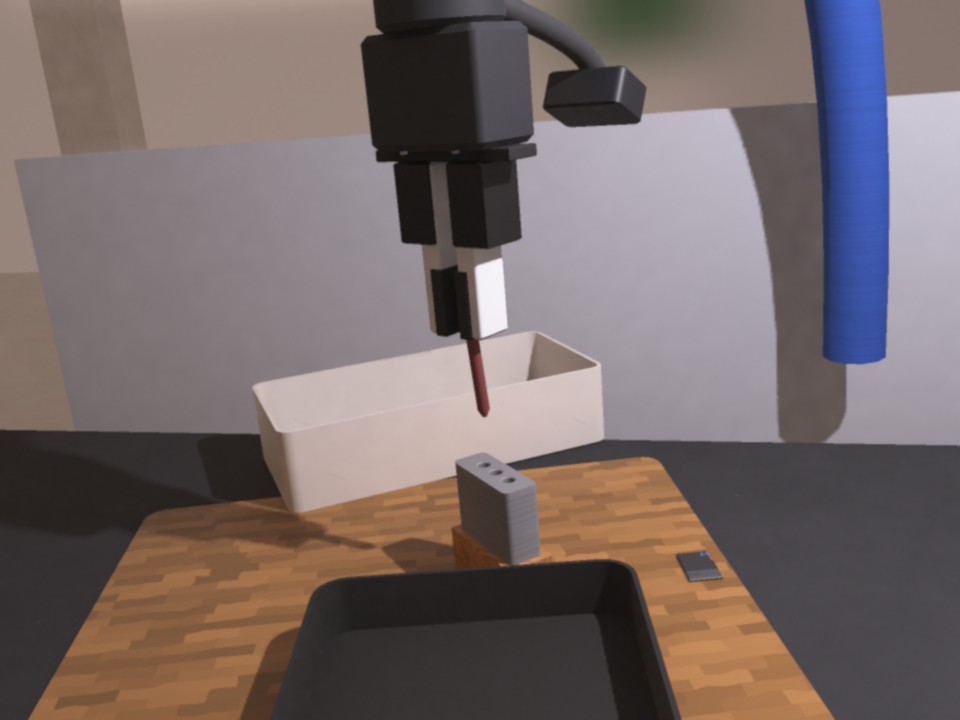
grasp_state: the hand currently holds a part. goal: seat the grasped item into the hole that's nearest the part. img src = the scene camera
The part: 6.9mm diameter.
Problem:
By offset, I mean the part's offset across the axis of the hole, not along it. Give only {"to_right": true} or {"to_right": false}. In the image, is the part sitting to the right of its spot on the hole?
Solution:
{"to_right": true}
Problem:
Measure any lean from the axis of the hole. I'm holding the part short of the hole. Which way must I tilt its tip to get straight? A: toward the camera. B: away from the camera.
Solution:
B
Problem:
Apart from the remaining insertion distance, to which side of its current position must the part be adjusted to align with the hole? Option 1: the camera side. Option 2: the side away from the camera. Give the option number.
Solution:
2
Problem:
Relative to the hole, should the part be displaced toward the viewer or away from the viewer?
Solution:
Away from the viewer
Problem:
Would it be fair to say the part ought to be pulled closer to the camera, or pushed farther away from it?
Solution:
pushed
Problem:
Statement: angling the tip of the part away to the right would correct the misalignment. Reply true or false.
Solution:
false
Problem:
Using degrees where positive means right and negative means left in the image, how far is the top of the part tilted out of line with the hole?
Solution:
-4°
